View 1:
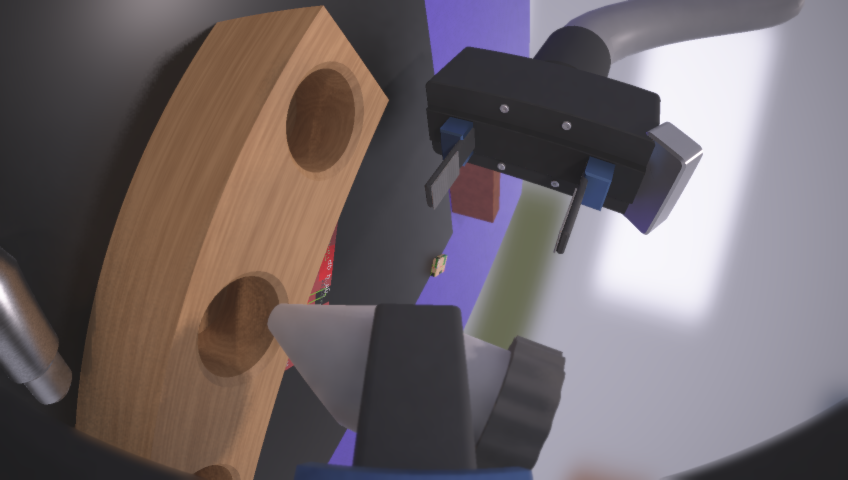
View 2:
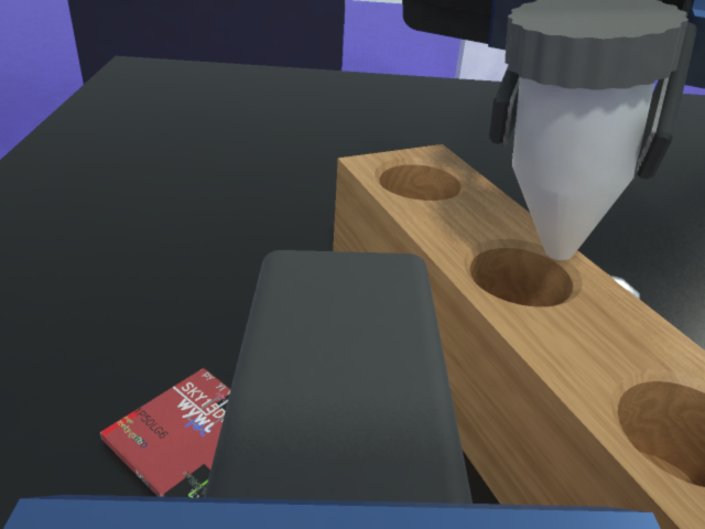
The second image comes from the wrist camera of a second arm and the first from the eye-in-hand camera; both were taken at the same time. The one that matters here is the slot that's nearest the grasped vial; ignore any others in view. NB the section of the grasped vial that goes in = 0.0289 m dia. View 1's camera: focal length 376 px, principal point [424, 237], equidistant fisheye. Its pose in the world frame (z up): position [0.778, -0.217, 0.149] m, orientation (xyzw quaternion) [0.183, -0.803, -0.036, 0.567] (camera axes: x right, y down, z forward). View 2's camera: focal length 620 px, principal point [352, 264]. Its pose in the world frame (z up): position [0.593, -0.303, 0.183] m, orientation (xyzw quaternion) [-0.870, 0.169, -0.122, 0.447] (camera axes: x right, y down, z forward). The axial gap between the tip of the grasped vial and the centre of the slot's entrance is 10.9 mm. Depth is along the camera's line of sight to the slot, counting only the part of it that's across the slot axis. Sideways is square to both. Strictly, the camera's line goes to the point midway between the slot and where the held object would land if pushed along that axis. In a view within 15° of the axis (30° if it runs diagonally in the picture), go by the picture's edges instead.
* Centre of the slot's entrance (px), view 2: [522, 270]

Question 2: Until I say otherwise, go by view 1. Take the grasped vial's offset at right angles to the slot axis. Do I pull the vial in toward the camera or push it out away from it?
Push it out away from the camera, 5.3 mm.

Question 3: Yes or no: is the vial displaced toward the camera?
Yes
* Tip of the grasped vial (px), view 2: [559, 252]
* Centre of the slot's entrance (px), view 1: [246, 331]
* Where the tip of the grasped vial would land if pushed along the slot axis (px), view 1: [248, 300]

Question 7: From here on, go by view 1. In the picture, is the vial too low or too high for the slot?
It's too high in the picture.

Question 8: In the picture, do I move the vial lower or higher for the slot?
Move it lower in the picture.
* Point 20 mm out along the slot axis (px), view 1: [302, 364]
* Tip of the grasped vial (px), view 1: [277, 317]
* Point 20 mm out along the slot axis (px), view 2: [538, 210]
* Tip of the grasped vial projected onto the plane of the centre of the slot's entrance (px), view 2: [549, 284]
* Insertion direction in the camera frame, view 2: [-0.06, 0.82, 0.57]
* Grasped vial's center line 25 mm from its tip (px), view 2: [571, 169]

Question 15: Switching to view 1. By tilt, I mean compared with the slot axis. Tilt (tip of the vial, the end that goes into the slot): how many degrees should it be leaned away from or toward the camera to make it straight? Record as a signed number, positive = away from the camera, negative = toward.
7°

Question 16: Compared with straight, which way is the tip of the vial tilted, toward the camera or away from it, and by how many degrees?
Toward the camera, 7°
